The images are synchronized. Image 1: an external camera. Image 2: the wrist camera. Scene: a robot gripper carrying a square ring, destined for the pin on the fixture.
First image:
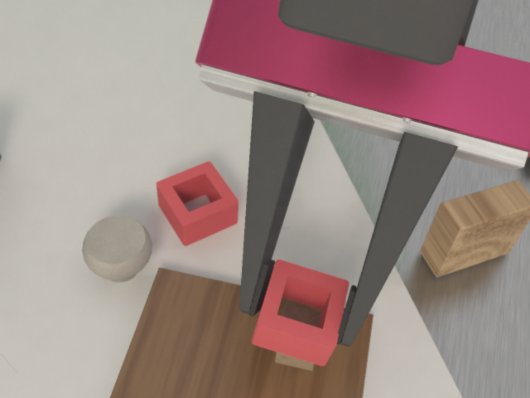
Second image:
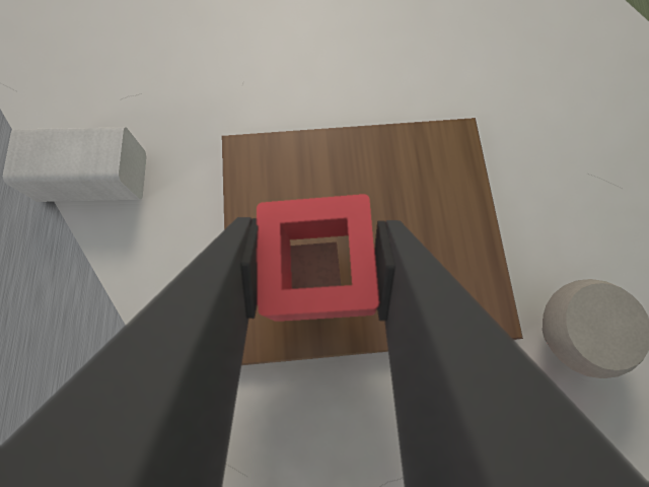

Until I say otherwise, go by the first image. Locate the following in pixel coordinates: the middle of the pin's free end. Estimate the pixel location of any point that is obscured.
(302,325)
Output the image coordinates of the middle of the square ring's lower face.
(296,322)
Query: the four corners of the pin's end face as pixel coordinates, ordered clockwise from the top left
(286,304), (324,312), (318,348), (278,339)
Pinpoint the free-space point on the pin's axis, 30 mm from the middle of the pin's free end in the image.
(310,284)
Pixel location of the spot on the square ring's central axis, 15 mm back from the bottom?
(304,303)
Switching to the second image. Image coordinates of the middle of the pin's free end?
(312,269)
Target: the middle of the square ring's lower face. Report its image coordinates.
(321,267)
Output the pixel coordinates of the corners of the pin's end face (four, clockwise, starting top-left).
(283,246), (336,241), (342,294), (287,298)
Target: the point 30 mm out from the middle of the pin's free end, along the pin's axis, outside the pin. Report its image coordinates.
(311,239)
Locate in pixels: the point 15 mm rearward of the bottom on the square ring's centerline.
(315,254)
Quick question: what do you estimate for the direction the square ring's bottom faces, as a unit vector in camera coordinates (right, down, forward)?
[0.08, 0.26, 0.96]
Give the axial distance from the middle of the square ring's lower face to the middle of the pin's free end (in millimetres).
2.0 mm
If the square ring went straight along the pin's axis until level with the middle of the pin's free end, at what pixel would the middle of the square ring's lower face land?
(321,268)
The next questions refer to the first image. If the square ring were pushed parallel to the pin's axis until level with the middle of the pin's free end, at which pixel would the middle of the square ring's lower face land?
(295,324)
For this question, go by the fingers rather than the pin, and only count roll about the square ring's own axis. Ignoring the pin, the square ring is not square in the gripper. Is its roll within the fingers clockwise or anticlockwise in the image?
Anticlockwise
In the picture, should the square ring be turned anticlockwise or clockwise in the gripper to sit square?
clockwise
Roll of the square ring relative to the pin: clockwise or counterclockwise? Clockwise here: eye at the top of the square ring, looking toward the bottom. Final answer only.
Clockwise
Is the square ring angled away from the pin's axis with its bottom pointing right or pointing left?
Left
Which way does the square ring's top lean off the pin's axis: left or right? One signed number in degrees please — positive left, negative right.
-5.9
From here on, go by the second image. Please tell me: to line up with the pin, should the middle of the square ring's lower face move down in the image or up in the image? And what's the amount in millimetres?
Down, 0.4 mm
